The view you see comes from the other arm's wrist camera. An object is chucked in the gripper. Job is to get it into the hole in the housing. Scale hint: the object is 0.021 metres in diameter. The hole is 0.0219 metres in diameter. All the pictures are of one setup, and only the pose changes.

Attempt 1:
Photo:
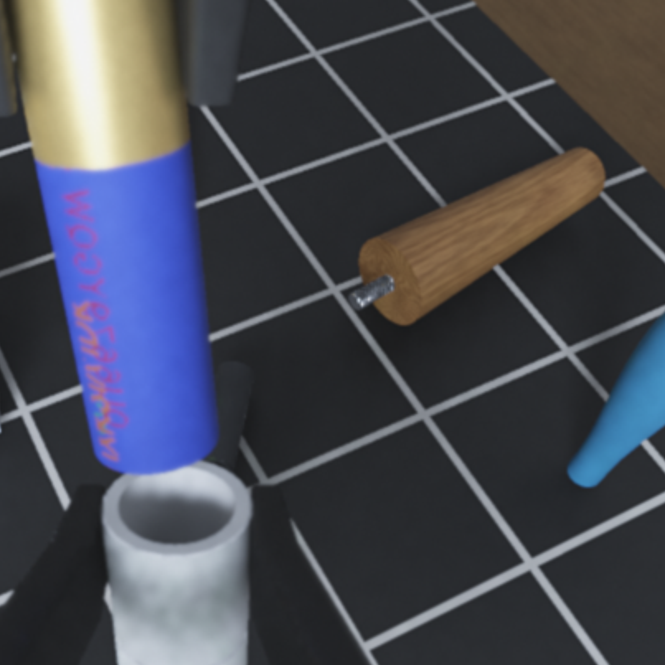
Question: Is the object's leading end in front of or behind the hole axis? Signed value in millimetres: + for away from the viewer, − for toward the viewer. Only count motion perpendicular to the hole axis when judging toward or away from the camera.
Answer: -5
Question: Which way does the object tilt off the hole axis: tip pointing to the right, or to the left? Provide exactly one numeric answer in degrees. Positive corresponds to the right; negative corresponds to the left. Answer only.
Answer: 5
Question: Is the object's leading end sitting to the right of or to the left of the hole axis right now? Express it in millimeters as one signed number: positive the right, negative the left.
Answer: -3
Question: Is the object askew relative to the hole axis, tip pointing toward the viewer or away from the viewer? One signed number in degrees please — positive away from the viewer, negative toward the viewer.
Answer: -4

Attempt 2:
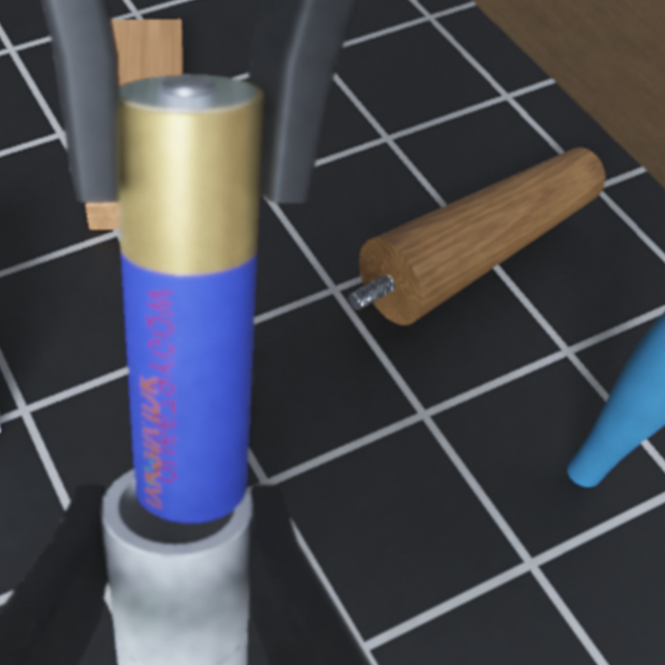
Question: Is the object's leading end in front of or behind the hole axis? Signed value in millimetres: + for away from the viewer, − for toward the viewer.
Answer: 4
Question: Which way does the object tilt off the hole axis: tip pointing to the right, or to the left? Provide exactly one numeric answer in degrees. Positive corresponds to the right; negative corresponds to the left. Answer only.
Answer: -1
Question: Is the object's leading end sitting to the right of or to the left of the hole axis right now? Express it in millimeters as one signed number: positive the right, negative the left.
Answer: 3
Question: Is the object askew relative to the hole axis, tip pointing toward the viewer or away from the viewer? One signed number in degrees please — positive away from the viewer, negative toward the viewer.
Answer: -1

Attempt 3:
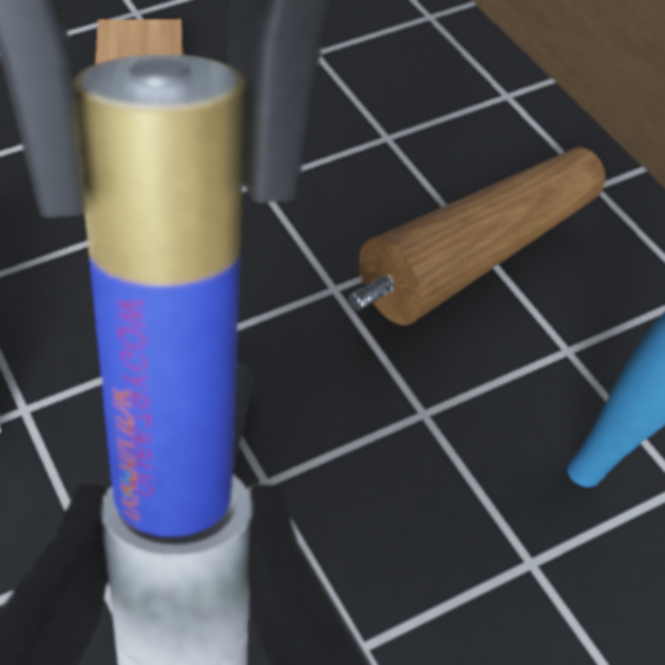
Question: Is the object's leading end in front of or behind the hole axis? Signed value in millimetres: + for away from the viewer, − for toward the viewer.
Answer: -4
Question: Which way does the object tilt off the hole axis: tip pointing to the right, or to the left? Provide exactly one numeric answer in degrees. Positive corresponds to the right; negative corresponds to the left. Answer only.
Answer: 0
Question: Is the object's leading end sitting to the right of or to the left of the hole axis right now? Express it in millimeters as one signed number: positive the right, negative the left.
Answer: -1
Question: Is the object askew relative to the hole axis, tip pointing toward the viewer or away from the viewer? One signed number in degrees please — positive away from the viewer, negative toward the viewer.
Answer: 3

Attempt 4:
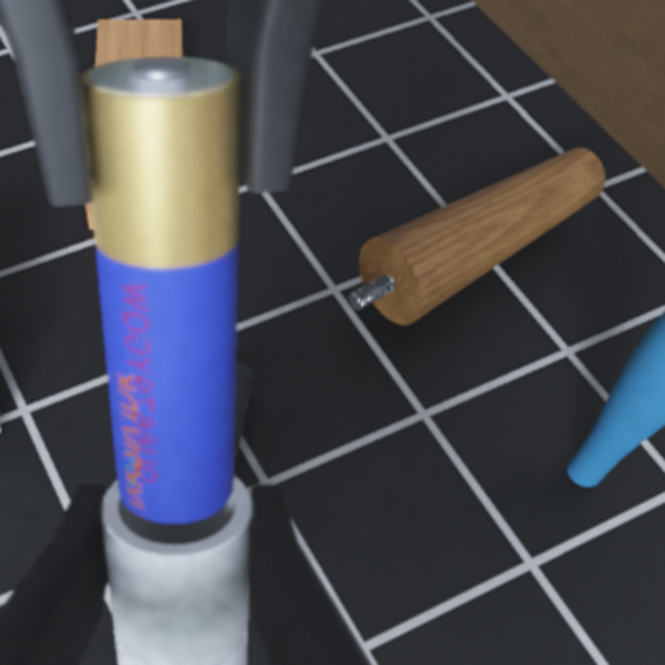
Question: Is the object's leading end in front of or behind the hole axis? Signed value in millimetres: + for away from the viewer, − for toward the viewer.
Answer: 0
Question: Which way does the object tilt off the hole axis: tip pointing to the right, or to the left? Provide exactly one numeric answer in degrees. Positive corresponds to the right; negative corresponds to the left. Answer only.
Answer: 0
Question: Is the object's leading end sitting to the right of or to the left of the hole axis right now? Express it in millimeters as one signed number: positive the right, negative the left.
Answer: 0
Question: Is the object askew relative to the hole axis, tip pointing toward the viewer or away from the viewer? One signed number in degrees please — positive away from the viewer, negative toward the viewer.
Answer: 0
